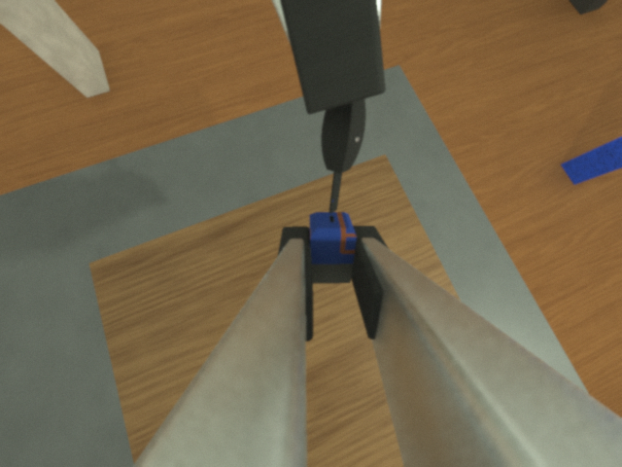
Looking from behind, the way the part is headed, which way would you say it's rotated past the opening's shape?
Clockwise.
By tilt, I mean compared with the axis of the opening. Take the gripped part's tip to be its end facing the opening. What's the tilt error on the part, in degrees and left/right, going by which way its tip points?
4° left
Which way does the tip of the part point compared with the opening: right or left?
Left
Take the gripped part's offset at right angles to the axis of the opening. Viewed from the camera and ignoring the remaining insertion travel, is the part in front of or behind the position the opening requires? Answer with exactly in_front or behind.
behind
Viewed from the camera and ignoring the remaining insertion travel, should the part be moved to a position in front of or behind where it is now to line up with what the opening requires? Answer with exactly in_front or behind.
in_front
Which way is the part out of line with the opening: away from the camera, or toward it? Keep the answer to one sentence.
It is out of line away from the camera.
